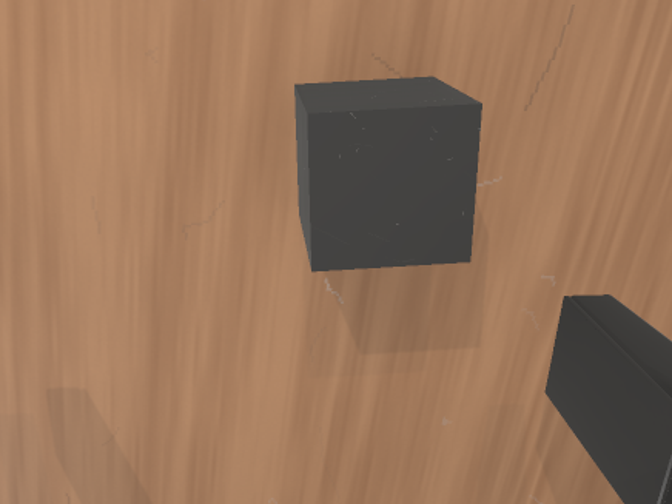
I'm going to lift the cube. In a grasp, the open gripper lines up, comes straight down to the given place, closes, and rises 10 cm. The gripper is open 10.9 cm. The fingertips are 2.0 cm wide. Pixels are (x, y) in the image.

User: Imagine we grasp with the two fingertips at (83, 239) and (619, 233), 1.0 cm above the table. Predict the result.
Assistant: It's held firmly, and lifts cleanly.
